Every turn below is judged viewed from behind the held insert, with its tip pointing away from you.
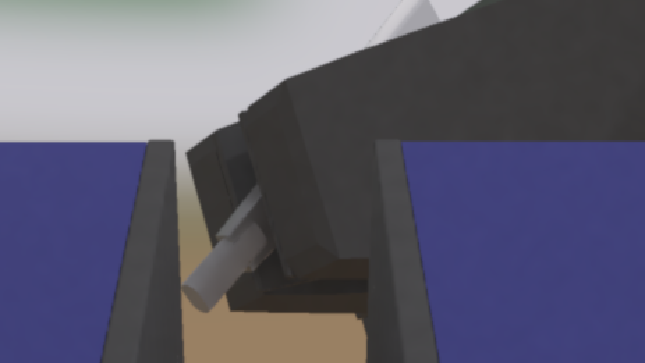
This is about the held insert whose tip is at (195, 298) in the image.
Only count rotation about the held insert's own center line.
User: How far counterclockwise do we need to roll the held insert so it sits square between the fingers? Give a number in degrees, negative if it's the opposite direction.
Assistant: -19
